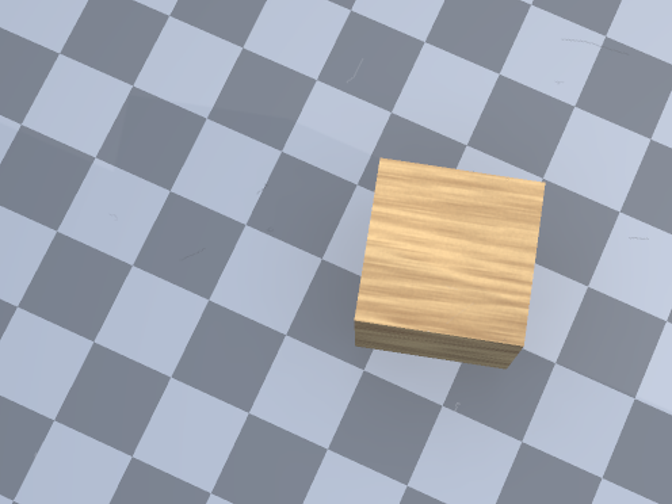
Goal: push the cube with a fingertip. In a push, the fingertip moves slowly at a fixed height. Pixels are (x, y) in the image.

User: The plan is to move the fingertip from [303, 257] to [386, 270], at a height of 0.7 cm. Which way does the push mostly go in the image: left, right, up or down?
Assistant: right

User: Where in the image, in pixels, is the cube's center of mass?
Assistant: [446, 268]

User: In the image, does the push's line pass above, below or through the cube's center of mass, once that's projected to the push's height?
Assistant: Through it

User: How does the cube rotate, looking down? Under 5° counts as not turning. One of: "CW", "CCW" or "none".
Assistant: none
